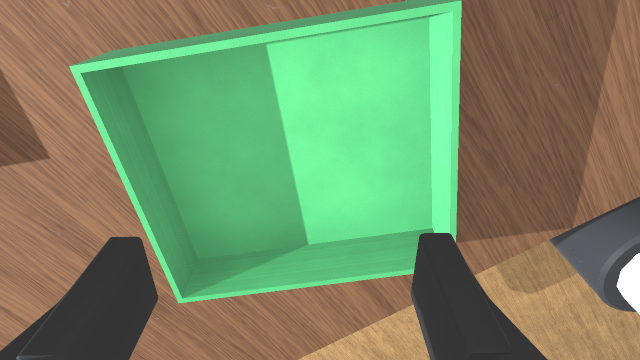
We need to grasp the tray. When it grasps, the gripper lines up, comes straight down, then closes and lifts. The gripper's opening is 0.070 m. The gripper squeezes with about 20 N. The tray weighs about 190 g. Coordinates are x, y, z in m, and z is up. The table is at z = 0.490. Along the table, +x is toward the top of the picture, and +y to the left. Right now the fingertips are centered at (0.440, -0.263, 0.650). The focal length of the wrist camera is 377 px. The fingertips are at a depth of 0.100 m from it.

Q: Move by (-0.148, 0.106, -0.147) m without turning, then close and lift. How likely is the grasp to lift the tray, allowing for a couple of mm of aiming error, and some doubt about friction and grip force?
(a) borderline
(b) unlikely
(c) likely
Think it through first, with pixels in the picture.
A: Open fingertips: (127, 286) and (215, 285)
Their height above the table: 0.012 m
Way in: clear.
Between the pads: nothing. They close 0.005 m to the side of it.
Answer: b
